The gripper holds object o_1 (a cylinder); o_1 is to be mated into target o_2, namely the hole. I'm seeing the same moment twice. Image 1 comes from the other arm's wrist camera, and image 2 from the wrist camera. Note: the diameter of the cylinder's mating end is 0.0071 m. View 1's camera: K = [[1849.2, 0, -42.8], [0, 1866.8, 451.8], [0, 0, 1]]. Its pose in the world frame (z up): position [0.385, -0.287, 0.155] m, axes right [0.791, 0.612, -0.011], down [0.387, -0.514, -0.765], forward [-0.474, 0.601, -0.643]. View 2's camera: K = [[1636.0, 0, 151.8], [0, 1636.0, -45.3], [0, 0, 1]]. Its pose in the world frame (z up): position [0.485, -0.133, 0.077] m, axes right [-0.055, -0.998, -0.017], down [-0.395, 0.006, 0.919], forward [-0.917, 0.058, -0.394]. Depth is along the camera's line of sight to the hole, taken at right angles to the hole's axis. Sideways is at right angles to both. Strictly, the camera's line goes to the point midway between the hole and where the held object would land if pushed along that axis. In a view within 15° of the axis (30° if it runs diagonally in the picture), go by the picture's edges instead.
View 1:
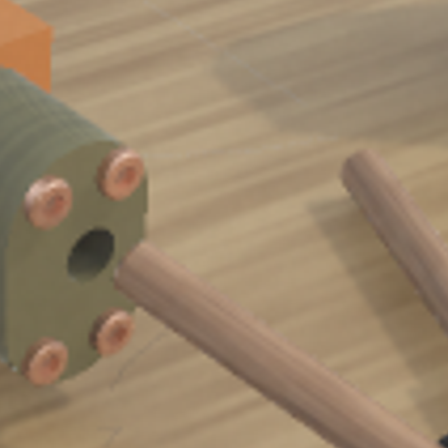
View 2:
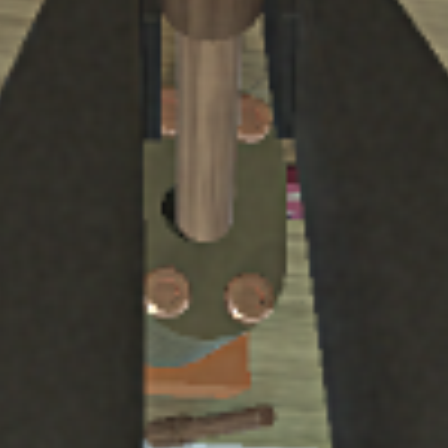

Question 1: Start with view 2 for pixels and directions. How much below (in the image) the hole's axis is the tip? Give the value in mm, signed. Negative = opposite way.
2.8

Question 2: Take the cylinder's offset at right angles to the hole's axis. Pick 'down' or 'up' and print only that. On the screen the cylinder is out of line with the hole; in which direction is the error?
down

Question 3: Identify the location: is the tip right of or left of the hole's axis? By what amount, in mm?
left, 0.1 mm

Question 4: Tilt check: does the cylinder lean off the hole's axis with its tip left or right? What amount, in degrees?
right, 14°

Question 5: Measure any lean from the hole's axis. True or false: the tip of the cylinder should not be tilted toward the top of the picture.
False

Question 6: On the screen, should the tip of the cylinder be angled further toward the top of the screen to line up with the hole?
Yes
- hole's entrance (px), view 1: [90, 255]
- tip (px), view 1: [128, 262]
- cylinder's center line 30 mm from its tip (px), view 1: [327, 404]
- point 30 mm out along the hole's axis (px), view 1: [252, 375]
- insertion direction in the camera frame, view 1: [-0.57, -0.52, 0.63]
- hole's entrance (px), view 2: [190, 210]
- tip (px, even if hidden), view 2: [204, 218]
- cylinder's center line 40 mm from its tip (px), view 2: [210, 37]
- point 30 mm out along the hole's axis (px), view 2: [260, 146]
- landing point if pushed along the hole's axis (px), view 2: [189, 231]
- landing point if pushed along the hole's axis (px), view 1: [92, 236]

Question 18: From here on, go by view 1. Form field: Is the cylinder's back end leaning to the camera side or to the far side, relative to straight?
The back end leans 20° to the far side.

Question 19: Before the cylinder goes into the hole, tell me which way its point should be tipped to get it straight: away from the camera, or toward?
Away

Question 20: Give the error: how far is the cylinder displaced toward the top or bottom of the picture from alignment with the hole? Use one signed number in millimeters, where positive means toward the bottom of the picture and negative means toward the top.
-2.0 mm

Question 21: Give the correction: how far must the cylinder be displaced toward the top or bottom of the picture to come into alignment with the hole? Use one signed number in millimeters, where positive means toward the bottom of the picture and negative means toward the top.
+2.0 mm
